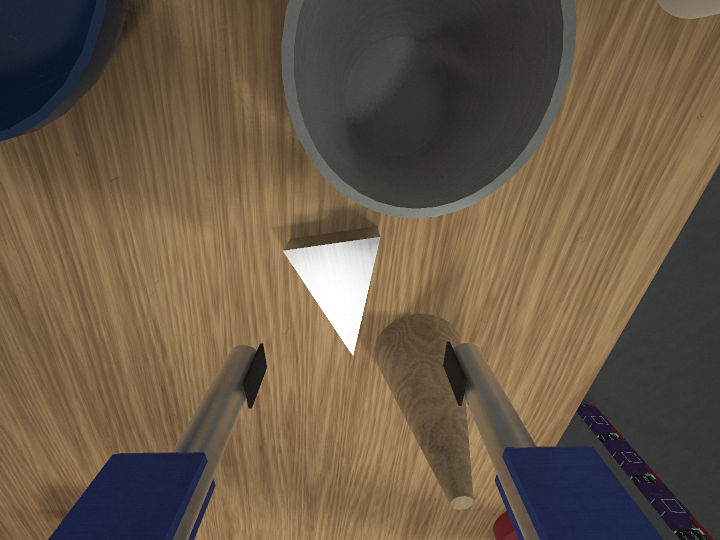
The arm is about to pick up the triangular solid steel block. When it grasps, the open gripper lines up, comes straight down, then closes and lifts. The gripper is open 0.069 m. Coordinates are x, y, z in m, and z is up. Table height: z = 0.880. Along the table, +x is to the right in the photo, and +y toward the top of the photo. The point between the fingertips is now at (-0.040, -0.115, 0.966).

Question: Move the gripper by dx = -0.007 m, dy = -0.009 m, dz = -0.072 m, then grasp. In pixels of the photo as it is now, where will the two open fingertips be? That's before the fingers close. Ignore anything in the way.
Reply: (288, 287) and (400, 286)

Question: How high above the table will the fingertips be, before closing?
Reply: 0.013 m

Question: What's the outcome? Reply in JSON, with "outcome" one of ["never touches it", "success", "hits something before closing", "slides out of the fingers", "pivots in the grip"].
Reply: {"outcome": "success"}

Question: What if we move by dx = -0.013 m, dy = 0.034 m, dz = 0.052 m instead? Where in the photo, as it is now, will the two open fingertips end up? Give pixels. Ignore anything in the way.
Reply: (84, 403) and (477, 398)

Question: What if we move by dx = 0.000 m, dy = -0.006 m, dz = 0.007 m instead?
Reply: (262, 380) and (448, 378)

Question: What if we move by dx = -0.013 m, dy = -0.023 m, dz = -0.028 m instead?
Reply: (259, 353) and (397, 352)

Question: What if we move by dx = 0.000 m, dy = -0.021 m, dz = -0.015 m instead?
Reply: (280, 368) and (430, 366)
